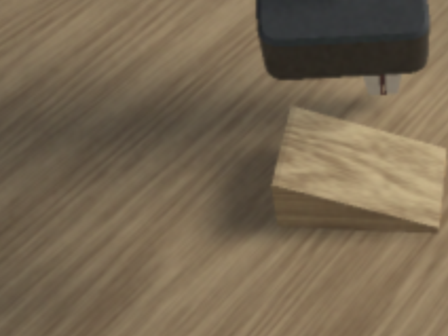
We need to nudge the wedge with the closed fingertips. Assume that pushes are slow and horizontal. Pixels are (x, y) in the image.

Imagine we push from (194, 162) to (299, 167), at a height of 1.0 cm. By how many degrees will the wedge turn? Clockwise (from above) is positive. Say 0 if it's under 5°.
0

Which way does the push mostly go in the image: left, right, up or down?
right
